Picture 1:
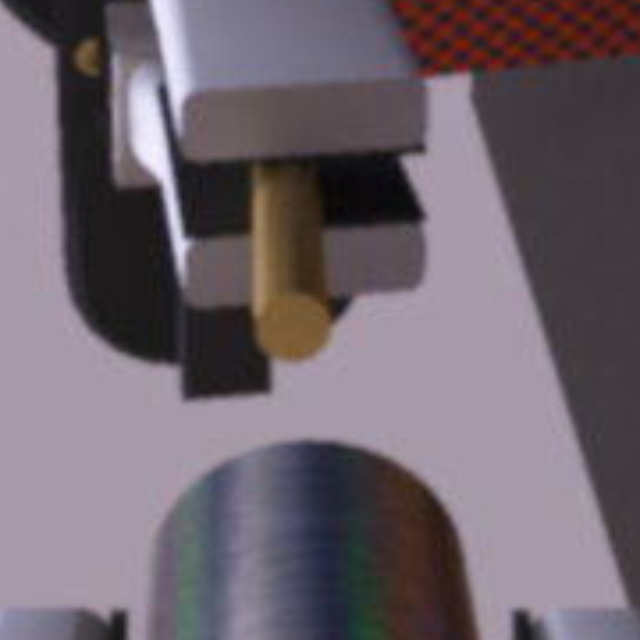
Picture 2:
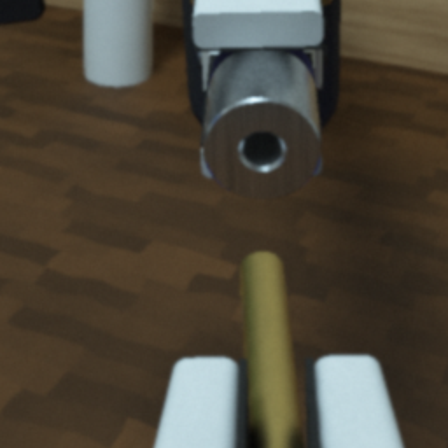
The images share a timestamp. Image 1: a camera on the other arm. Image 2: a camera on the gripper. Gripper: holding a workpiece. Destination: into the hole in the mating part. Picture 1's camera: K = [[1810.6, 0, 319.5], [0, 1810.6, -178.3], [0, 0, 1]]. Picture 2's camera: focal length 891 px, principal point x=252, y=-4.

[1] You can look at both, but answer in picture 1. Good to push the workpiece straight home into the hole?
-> No. Tilt the workpiece's rear end 3° to the near side, pivoting on its tip. Then guide it straight in.
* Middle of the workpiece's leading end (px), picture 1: x=293, y=327
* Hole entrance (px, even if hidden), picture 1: x=306, y=575
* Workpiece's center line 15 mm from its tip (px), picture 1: x=288, y=239
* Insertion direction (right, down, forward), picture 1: [0.04, 0.25, -0.97]
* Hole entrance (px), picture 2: x=262, y=151
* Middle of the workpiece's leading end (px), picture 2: x=261, y=269
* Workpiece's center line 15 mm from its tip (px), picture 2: x=269, y=360
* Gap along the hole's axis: 27.1 mm
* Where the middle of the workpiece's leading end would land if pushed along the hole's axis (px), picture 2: x=261, y=151
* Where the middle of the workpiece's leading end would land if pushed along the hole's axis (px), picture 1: x=305, y=573
